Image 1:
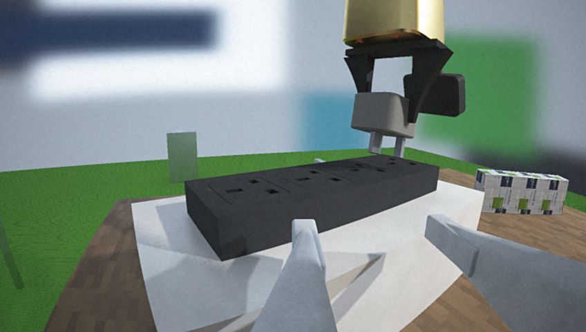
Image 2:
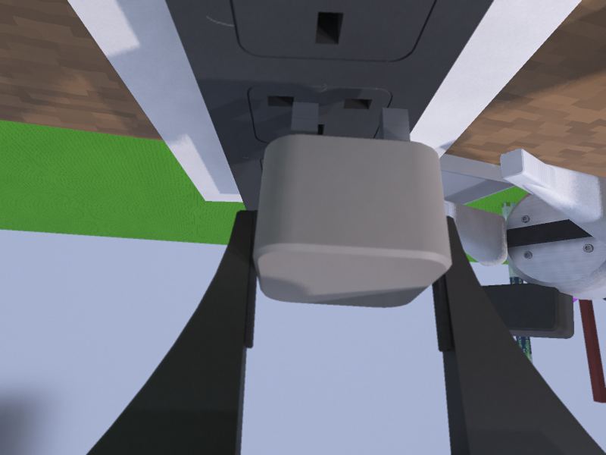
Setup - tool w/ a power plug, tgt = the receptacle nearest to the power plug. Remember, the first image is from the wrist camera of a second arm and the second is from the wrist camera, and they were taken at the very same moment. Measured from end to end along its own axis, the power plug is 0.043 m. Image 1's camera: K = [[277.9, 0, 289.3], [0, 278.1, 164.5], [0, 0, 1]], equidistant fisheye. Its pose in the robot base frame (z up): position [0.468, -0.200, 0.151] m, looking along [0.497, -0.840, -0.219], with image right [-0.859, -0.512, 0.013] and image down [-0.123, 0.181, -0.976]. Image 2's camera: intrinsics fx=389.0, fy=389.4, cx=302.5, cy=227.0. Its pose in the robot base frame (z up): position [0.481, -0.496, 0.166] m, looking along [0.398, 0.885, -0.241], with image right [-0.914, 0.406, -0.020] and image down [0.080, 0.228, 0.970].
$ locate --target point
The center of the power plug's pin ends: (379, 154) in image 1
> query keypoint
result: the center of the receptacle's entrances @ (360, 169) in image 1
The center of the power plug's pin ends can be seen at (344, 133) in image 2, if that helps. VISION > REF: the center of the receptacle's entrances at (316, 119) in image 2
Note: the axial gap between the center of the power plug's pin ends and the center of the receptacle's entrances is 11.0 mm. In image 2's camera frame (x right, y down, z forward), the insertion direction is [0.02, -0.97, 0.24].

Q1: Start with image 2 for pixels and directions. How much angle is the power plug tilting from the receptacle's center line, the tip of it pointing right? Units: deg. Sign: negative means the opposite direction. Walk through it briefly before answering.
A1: Tip at (344, 133)
30 mm back along its center line: (343, 234)
If it were straight, that would be at (345, 241)
The difference has a component of 2.2 px left
At about 4.06 px/mm, that's 2.2 / 4.06 = 0.5 mm
Its rear end leans asin(0.5 / 30) = 1° that way, so its tip points right
Answer: +1
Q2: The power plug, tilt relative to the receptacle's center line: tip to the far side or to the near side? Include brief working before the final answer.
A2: If it were straight, the power plug would be seen about 63° from end-on
It's seen about 51° from end-on
Its rear end leans 63 - 51 = 12° to the near side, so its tip points to the far side
Answer: far side
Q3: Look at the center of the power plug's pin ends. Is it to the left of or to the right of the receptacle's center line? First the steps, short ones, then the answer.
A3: Tip at (344, 133), receptacle at (316, 119)
Gap along the axis ≈ 11.0 mm
Pushed straight in, it lands at (344, 98)
Its miss has a component of 27.0 px right
Scale that way ≈ 3.4 px/mm
Offset = 27.0 / 3.4 = 7.9 mm
Answer: right
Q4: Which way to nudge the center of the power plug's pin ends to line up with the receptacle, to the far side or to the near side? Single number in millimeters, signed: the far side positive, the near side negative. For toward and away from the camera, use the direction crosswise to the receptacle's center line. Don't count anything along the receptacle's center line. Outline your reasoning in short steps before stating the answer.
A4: Image 2: tip at (344, 133), receptacle at (316, 119)
Image 1: tip at (379, 154), receptacle at (360, 169)
Let g be the gap along the axis, d the offset away from image 2's camera, and s the offset to the right in image 2
s ≈ 8.0 mm
In image 2 it looks 3.7 mm out along the axis: 0.87 g + 0.49 d - 0.02 s = 3.7
In image 1 it looks 11.8 mm out along the axis: 0.97 g - 0.18 d - 0.13 s = 11.8
Solving: g = 11.1 mm, d = -11.8 mm
Answer: +11.8
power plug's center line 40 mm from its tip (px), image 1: (386, 102)
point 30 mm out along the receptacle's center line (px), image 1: (363, 128)
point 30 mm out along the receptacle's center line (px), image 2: (315, 212)
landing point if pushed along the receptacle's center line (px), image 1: (378, 168)
